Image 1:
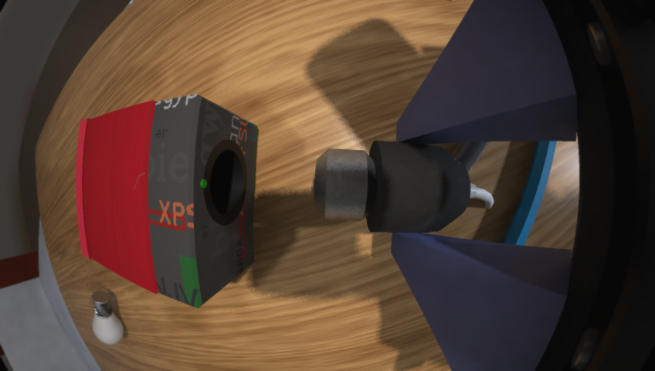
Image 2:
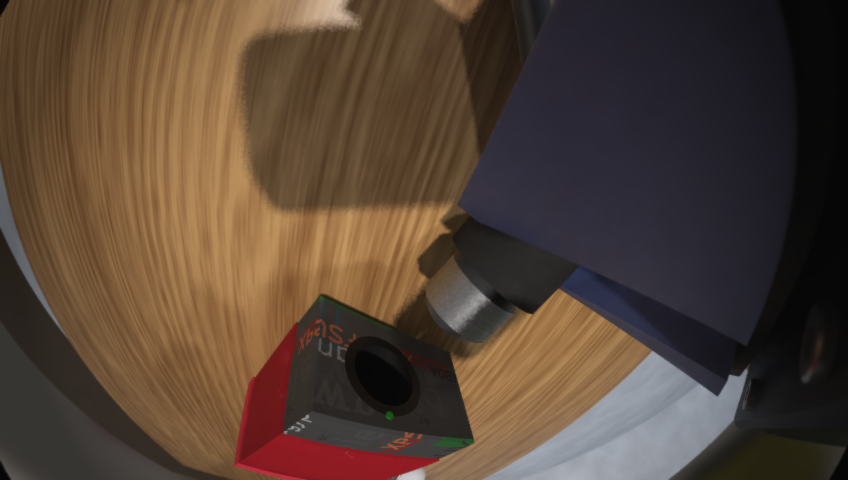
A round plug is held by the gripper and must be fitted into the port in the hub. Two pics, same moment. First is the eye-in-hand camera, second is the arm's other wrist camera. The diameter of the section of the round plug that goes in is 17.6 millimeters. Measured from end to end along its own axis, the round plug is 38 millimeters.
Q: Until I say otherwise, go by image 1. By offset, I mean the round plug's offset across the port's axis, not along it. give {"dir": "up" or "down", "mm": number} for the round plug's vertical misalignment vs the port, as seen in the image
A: {"dir": "up", "mm": 1.0}
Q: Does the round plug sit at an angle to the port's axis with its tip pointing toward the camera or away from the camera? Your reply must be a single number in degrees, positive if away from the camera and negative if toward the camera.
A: -5
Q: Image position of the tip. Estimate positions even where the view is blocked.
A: (316, 183)
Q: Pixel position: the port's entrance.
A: (228, 182)
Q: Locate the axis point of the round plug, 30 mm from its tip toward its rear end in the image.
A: (430, 188)
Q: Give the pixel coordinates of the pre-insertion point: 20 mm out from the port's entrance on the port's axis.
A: (297, 186)
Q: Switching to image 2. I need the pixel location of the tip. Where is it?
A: (449, 319)
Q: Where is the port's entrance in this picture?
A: (384, 374)
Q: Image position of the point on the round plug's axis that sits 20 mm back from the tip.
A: (514, 251)
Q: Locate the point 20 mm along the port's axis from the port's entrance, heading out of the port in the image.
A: (437, 332)
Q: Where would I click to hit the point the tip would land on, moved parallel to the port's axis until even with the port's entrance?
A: (381, 373)
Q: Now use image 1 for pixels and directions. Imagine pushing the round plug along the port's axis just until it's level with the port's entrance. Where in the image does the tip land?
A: (228, 179)
